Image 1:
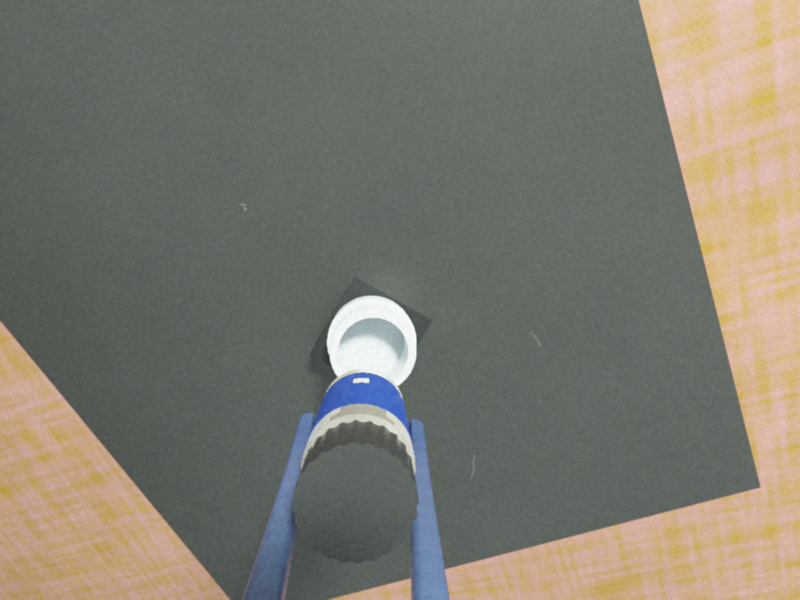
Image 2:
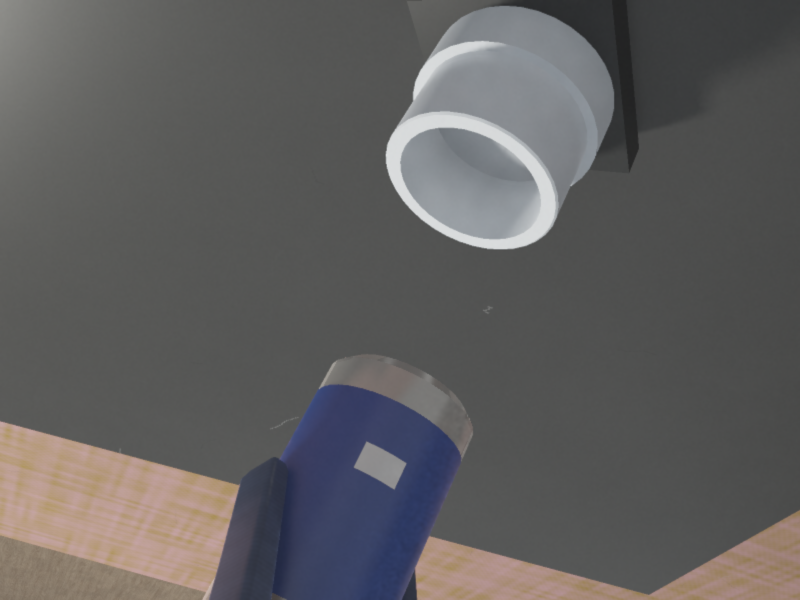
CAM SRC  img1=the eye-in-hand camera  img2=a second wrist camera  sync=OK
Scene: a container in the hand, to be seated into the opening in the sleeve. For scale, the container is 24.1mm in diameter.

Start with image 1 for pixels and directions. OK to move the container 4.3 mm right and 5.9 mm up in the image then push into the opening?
Not yet. Tilt the container's rear end 2° down in the image, pivoting on its leading end. Then make that move, and guide it straight in.
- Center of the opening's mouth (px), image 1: [373, 352]
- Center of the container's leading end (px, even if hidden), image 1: [363, 406]
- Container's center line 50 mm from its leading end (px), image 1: [357, 484]
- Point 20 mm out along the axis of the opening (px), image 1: [374, 365]
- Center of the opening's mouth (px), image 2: [468, 186]
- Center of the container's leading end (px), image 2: [405, 392]
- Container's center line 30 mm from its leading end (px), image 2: [316, 573]
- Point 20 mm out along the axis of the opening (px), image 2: [426, 265]
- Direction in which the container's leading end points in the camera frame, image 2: [0.41, -0.78, 0.47]
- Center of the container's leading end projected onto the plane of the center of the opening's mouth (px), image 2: [505, 193]
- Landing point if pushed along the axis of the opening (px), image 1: [362, 367]

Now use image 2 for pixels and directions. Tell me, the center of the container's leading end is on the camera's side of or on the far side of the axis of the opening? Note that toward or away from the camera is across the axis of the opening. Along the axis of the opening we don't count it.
Camera's side

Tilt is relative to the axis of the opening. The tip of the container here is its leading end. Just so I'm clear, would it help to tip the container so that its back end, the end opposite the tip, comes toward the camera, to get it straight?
Yes
